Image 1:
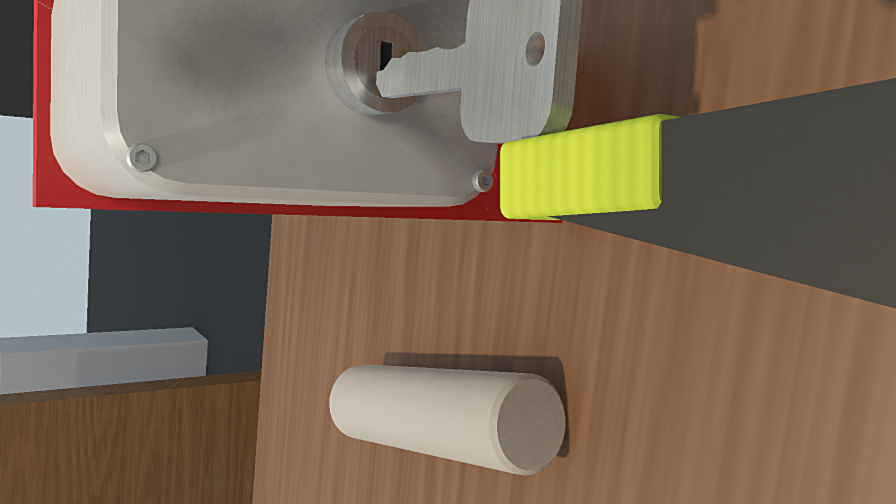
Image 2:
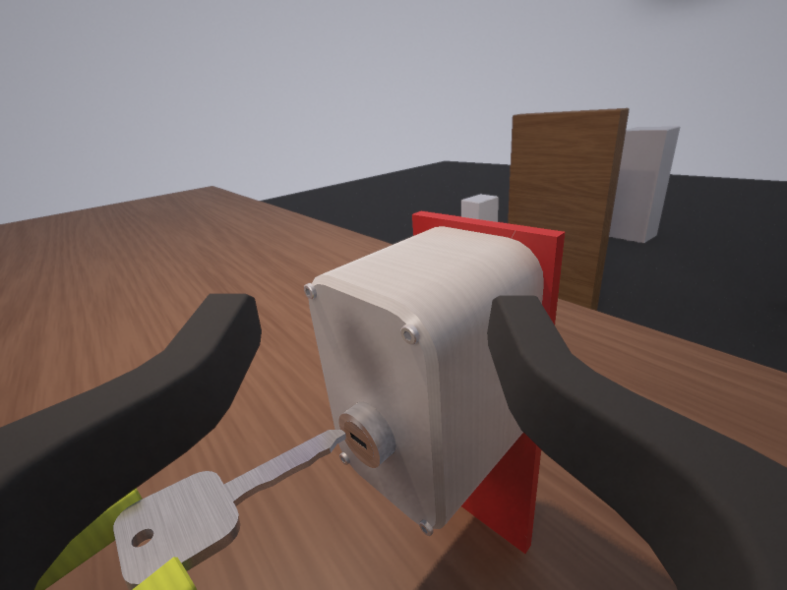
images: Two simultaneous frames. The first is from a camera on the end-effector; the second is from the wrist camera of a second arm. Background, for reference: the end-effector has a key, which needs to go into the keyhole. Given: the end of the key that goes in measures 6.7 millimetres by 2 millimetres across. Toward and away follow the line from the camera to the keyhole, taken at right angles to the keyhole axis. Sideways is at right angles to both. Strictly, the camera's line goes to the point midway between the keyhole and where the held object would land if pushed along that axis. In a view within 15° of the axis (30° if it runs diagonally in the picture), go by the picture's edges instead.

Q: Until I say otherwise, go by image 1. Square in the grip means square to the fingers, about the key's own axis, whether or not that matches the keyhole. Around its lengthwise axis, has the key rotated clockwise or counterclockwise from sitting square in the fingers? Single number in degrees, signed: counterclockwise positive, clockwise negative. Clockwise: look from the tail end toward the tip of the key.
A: -1
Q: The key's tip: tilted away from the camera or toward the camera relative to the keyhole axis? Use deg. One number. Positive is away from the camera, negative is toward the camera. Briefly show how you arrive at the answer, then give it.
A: If it were straight, the key would be seen about 31° from end-on
It's seen about 23° from end-on
Its tail end leans 31 - 23 = 8° toward the camera, so its tip points away from the camera
Final answer: +8
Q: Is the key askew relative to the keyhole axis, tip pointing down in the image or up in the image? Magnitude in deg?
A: up, 2°
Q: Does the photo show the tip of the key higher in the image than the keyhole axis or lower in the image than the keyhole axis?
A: lower
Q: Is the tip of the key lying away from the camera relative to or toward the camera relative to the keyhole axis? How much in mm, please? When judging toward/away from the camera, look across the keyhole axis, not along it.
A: toward, 3.1 mm
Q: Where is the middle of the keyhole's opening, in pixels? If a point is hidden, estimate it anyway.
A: [385, 62]
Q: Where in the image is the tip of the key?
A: [381, 78]
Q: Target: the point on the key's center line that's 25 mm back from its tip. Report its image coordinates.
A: [449, 67]
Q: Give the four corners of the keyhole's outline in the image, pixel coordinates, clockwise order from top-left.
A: [380, 41], [392, 43], [391, 83], [379, 81]
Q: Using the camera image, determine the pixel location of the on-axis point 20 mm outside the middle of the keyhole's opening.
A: [450, 43]
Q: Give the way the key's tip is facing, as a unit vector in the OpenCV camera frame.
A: [-0.46, -0.13, 0.88]
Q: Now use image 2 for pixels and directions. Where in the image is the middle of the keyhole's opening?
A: [358, 440]
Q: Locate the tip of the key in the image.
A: [343, 434]
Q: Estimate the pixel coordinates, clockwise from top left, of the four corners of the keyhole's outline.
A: [350, 431], [366, 444], [367, 450], [351, 437]
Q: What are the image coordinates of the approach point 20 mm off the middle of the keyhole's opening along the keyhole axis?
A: [298, 488]
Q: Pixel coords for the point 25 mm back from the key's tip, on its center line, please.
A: [258, 480]
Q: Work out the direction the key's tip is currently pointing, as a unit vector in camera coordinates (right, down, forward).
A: [0.76, -0.24, 0.61]
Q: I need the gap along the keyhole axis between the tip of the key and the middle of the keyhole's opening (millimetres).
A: 2.3 mm
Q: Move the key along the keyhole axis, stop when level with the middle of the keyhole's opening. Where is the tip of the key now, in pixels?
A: [349, 429]
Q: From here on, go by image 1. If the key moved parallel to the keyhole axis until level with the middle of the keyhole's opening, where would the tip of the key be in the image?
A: [375, 80]
